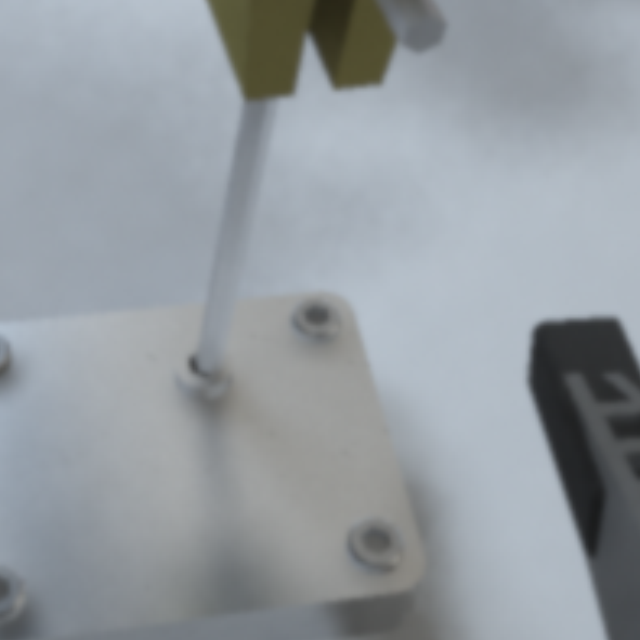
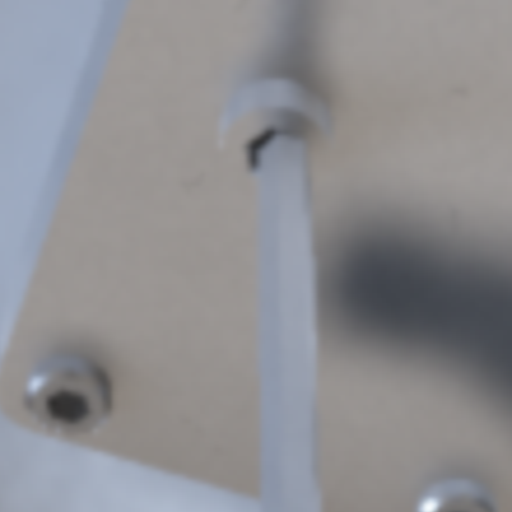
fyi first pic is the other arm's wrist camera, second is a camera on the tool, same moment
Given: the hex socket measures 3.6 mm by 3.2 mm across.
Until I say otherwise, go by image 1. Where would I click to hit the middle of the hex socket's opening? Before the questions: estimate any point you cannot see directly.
[203, 363]
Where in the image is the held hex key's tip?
[208, 364]
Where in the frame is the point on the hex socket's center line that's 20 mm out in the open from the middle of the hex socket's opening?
[208, 256]
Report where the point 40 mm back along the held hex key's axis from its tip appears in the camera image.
[256, 123]
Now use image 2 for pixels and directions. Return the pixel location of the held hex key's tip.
[284, 154]
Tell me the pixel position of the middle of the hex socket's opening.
[275, 156]
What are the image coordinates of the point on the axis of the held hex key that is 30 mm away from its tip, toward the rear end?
[289, 475]
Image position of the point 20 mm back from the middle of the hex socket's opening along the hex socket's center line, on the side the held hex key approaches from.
[264, 380]
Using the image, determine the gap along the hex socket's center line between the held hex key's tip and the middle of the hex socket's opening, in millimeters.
0.3 mm
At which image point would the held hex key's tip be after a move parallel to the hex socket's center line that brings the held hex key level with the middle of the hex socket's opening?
[284, 152]
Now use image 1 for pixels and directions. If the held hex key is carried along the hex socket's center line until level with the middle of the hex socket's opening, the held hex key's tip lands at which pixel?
[208, 365]
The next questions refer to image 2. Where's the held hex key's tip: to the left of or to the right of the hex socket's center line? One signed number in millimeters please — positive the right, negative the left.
+0.6
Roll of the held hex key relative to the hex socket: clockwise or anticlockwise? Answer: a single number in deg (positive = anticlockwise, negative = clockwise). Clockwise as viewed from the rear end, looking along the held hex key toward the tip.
+6
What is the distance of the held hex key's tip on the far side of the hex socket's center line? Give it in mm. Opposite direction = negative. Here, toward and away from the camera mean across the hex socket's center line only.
-0.4
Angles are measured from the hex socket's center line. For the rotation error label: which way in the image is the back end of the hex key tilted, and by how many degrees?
Right, 2°
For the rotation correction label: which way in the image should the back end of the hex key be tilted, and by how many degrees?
Left, 2°
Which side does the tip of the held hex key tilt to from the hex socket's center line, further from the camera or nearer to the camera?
further
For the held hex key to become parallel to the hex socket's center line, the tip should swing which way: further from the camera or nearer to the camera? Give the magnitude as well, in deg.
nearer, 5°
